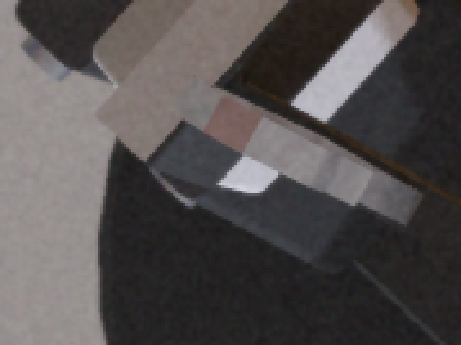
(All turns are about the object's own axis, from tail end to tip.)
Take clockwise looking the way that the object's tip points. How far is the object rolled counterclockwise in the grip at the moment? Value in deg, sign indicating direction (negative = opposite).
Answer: -12.9
